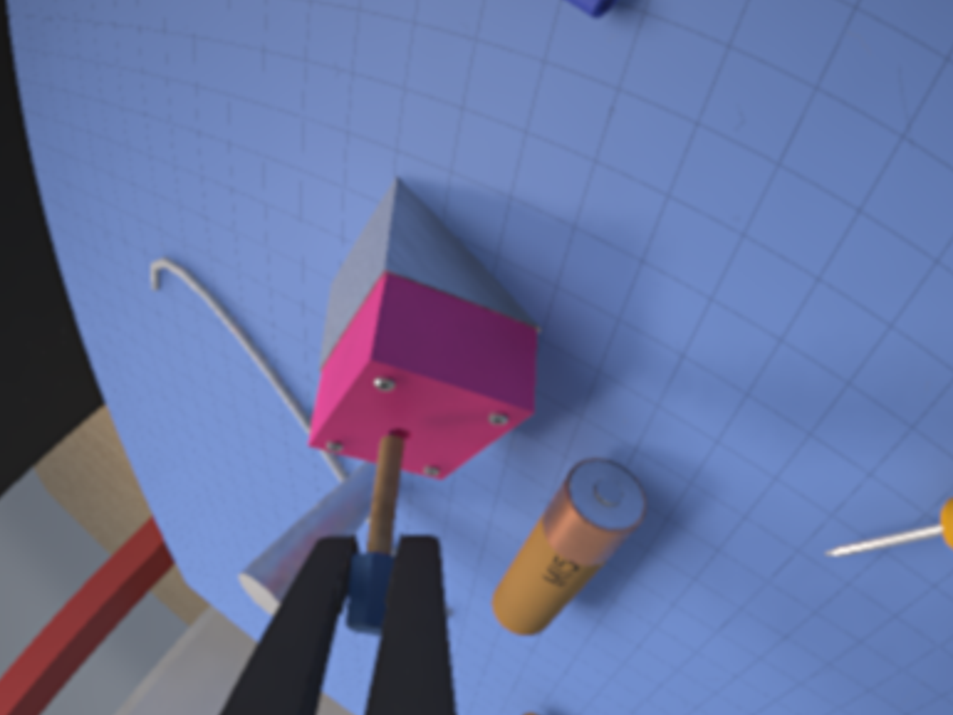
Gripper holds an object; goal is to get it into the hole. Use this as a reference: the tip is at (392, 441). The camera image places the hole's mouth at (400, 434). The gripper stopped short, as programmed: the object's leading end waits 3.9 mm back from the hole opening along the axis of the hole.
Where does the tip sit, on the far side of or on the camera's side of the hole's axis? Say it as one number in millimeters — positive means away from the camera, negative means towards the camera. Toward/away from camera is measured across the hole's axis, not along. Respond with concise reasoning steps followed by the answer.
Tip at (392, 441), hole at (400, 434)
Gap along the axis ≈ 3.9 mm
Pushed straight in, it lands at (394, 425)
Its miss has a component of 7.8 px towards the camera
Scale that way ≈ 2.0 px/mm
Offset = 7.8 / 2.0 = 3.9 mm
Answer: -3.9
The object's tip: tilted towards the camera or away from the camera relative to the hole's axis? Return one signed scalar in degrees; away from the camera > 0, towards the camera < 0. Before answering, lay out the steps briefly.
If it were straight, the object would be seen about 64° from end-on
It's seen about 65° from end-on
Its tail end leans 65 - 64 = 1° away from the camera, so its tip points towards the camera
Answer: -1
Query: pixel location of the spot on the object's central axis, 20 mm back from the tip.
(381, 527)
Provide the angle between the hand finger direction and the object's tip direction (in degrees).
27
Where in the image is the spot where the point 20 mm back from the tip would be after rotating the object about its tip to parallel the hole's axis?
(383, 527)
